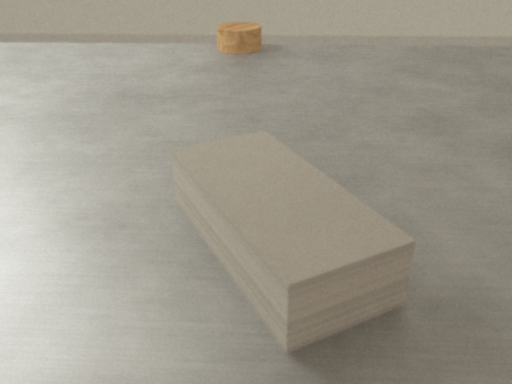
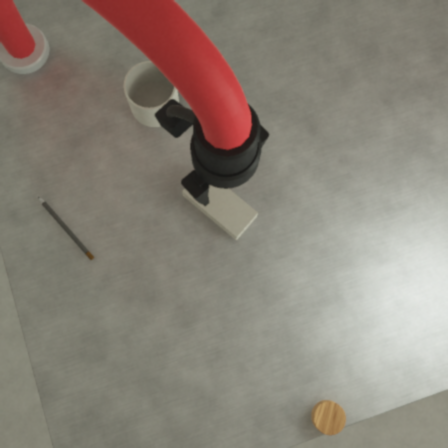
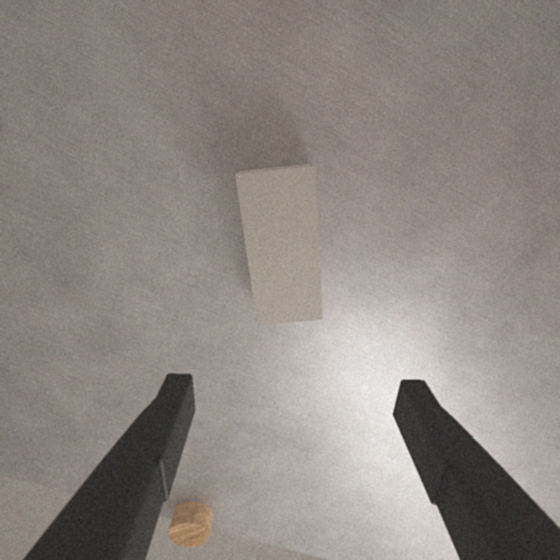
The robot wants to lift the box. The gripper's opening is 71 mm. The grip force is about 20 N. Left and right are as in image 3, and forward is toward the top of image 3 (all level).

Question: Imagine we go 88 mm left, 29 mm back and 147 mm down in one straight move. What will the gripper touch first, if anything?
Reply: Nothing
